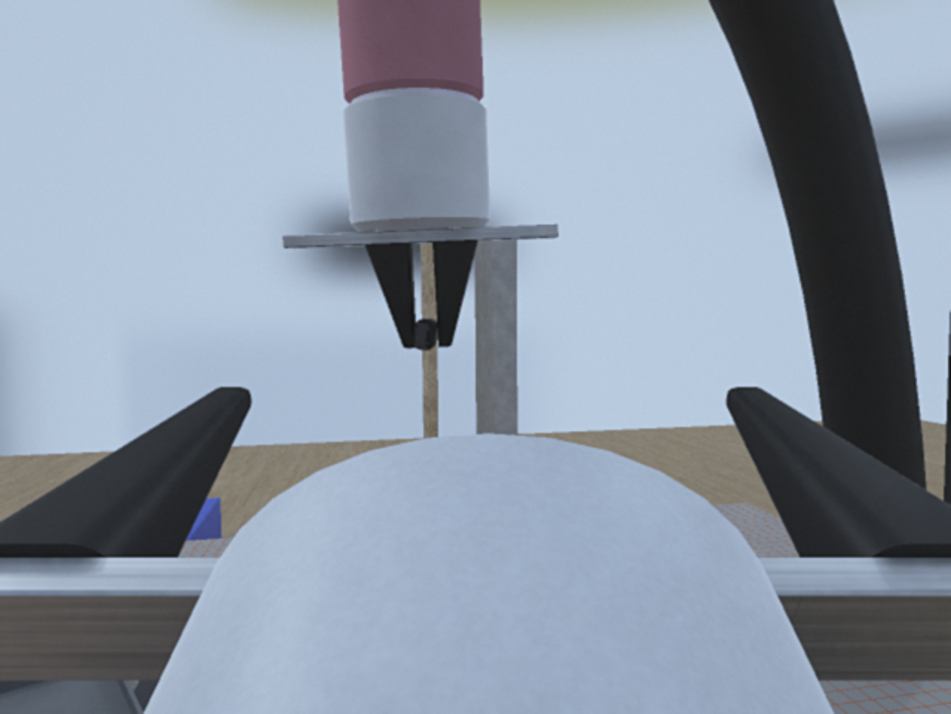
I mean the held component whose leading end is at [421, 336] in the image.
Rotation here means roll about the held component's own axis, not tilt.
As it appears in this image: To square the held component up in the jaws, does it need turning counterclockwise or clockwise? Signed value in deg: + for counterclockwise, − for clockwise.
8

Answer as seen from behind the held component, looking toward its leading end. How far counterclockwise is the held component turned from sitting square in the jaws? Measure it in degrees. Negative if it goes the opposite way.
8

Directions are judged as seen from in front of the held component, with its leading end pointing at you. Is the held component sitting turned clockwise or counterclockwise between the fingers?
clockwise
